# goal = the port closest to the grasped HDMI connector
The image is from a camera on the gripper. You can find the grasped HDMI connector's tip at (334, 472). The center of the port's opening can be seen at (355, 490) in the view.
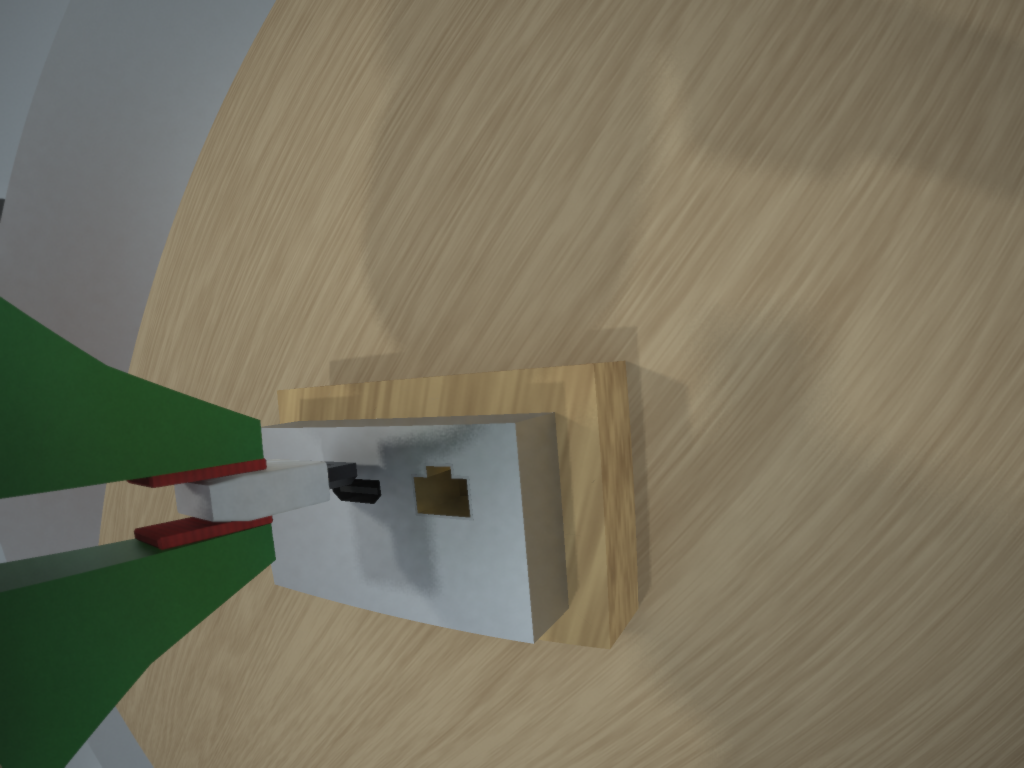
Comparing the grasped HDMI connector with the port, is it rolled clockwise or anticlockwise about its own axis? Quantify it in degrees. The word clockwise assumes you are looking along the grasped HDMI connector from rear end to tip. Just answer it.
0.0°
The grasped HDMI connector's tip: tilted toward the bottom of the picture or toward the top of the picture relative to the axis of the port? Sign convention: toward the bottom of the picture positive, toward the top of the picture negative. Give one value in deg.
2.0
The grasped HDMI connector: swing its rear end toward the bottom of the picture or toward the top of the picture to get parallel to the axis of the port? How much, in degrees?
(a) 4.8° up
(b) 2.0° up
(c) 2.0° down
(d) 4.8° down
c
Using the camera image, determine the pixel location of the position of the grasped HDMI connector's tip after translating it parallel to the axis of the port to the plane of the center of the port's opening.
(346, 469)
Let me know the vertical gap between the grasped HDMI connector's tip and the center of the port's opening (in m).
0.004 m
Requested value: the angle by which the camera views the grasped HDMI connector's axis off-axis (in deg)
47.8°
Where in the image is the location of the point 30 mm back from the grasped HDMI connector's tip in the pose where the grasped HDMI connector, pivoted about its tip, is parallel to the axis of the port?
(213, 502)
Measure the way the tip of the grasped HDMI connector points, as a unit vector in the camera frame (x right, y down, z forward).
[0.48, -0.03, 0.88]
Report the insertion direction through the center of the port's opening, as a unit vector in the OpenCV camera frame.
[0.47, -0.07, 0.88]
